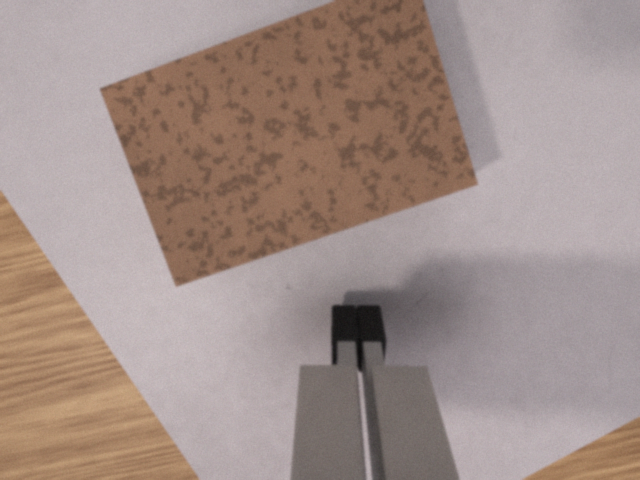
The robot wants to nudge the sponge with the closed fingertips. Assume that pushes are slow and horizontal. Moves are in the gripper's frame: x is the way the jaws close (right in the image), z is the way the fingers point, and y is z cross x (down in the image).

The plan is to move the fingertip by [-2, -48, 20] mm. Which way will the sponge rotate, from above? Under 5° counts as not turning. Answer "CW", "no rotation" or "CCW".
CCW
